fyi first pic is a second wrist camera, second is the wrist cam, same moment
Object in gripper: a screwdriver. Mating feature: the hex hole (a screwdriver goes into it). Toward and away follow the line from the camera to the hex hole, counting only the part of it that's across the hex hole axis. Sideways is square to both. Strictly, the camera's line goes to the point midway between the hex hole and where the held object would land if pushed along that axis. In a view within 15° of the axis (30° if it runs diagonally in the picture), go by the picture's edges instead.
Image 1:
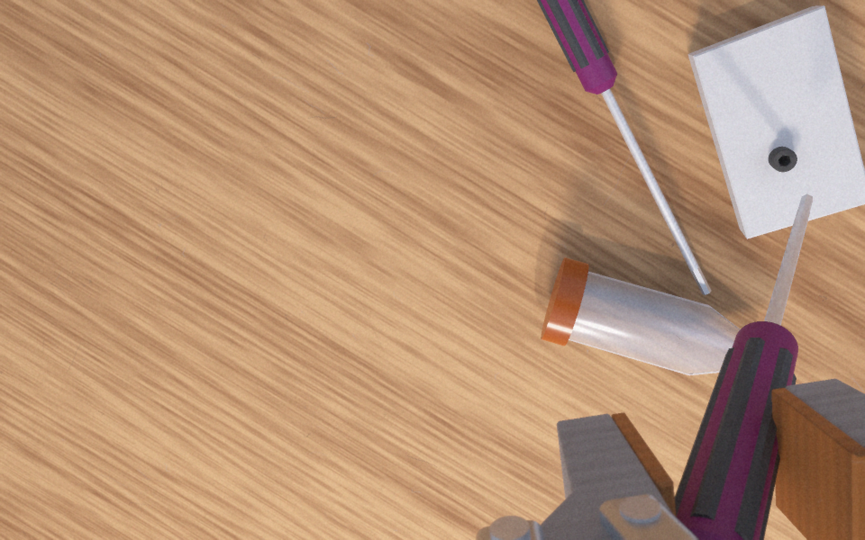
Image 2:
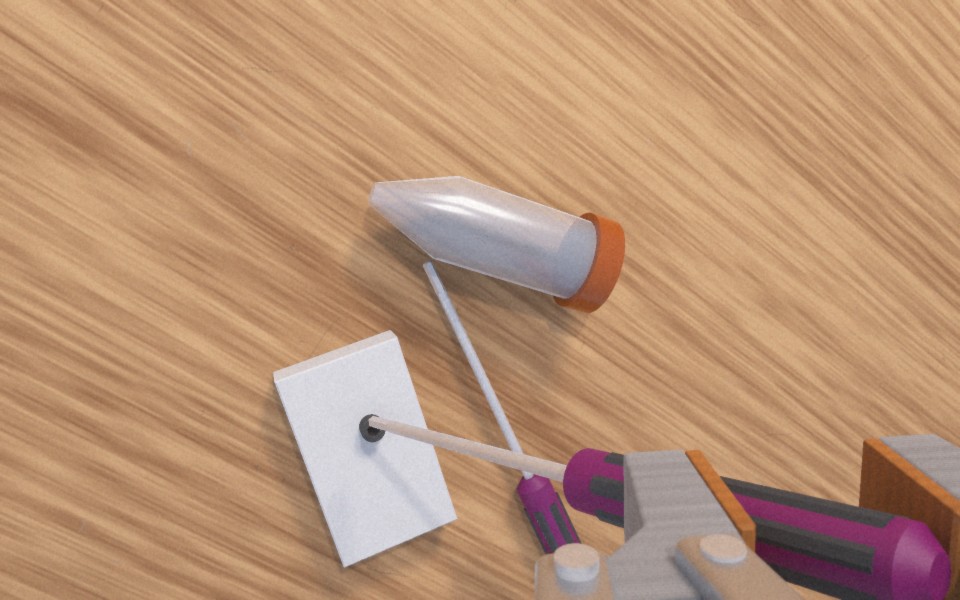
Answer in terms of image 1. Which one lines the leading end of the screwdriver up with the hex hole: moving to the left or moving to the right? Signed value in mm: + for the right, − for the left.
-3.1

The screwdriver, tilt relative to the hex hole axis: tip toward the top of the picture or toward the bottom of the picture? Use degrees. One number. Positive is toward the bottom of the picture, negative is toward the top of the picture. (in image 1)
-9

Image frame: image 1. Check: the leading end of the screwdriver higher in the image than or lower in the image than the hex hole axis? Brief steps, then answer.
Tip at (807,198), hex hole at (784,160)
Gap along the axis ≈ 16.2 mm
Pushed straight in, it lands at (791,186)
Its miss has a component of 25.2 px toward the bottom of the picture
Scale that way ≈ 3.31 px/mm
Offset = 25.2 / 3.31 = 7.6 mm
Answer: lower

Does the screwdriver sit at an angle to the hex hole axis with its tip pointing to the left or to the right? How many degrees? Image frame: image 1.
right, 19°

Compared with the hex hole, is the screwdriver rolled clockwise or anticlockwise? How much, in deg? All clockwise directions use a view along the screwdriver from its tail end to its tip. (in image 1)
clockwise, 13°
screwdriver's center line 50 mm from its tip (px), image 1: (785,276)
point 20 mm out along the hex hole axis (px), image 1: (804,174)
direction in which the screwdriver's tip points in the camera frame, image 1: [0.51, -0.43, 0.75]
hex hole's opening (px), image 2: (373,430)
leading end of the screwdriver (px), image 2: (373,421)
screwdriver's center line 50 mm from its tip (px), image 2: (484,452)
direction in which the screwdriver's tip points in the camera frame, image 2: [-0.58, 0.01, 0.81]
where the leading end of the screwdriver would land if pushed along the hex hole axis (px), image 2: (364,404)
